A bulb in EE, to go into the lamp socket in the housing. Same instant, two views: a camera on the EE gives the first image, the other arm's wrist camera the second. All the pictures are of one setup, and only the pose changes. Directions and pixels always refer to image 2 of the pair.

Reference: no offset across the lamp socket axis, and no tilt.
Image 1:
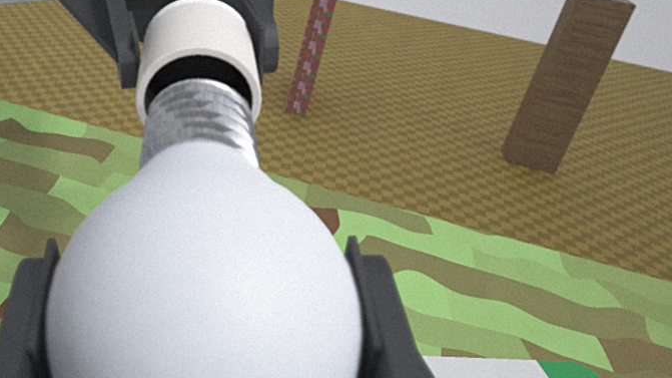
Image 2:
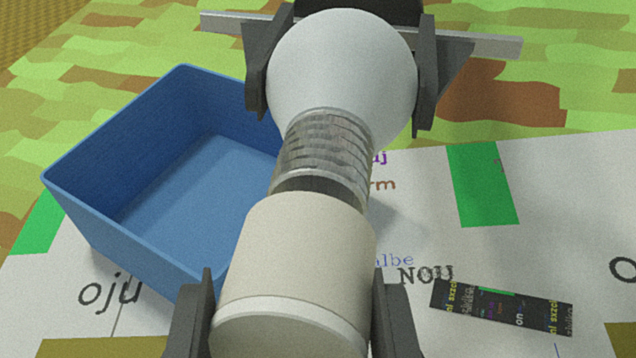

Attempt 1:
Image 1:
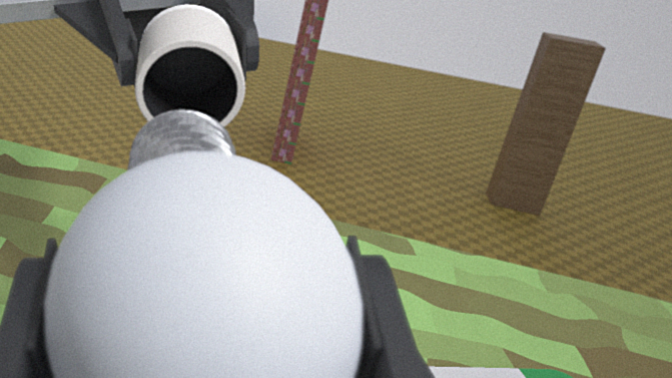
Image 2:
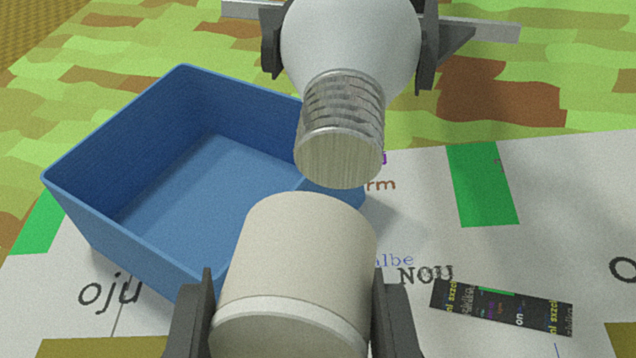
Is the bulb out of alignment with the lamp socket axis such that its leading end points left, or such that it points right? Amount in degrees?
Right, 3°

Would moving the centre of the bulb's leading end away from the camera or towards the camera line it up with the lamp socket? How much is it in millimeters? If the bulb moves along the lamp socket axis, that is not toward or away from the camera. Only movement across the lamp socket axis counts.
Towards, 2 mm

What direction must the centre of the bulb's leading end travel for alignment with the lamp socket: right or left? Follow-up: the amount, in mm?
Left, 3 mm

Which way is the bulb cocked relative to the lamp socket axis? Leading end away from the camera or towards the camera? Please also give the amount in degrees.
Away, 6°
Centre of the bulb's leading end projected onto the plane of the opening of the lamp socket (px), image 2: (322, 247)

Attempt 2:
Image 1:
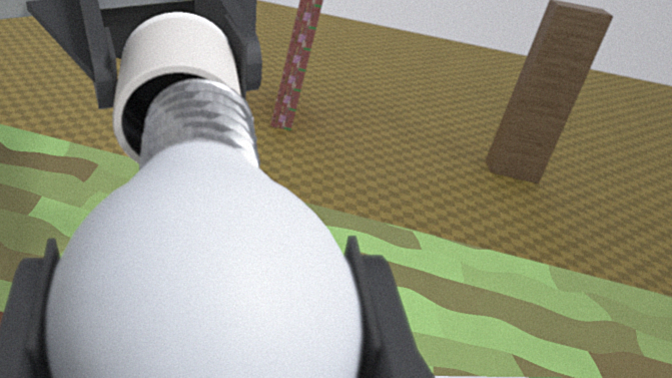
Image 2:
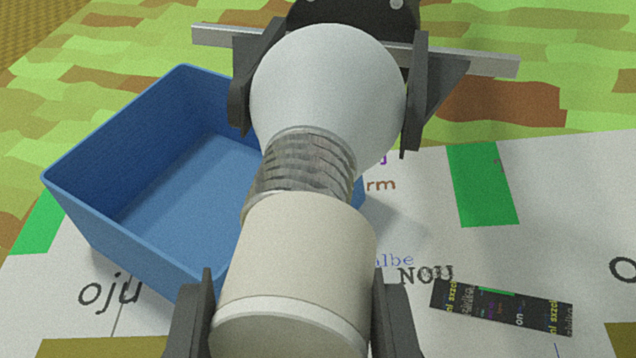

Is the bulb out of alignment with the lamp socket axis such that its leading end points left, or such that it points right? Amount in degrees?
Left, 2°

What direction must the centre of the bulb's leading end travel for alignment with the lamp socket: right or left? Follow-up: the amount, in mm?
Right, 5 mm

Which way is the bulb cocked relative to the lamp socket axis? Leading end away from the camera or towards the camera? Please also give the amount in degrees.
Towards, 1°
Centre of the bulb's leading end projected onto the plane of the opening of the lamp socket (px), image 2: (289, 235)

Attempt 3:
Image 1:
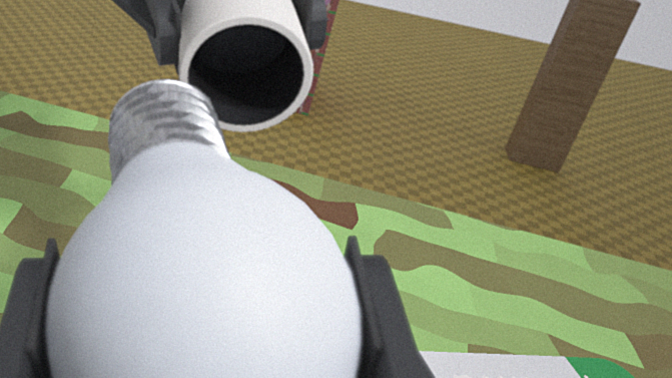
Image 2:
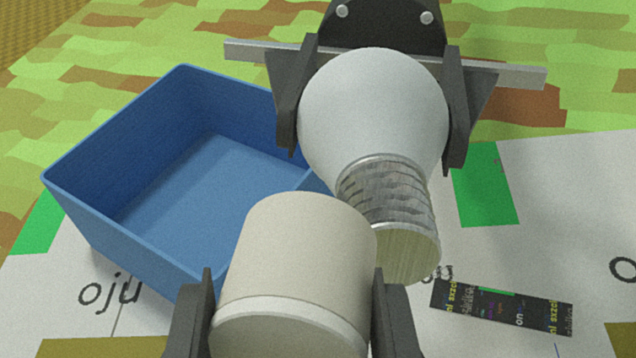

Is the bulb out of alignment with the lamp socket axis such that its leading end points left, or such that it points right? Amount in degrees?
Right, 9°

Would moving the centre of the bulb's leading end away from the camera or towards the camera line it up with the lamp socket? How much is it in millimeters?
Towards, 9 mm

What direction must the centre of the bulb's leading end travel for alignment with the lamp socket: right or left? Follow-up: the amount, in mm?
Left, 20 mm

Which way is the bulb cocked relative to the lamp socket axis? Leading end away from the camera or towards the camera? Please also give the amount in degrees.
Towards, 1°
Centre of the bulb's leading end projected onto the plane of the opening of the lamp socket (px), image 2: (390, 275)
